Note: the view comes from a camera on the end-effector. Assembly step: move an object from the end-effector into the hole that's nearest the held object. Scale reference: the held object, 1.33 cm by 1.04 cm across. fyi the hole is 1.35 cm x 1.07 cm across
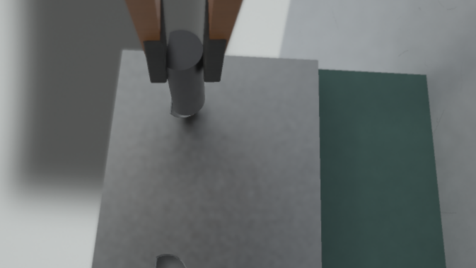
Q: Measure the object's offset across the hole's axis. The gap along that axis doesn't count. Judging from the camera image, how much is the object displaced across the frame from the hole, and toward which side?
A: 1.6 mm toward the right
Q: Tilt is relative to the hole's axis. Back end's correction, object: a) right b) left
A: a
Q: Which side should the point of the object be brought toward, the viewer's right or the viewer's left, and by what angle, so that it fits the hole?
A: The viewer's left, 2°
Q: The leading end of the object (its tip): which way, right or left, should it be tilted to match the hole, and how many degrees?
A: Left, 2°
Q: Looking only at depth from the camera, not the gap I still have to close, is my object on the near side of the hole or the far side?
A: It's on the near side.
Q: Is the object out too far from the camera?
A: No
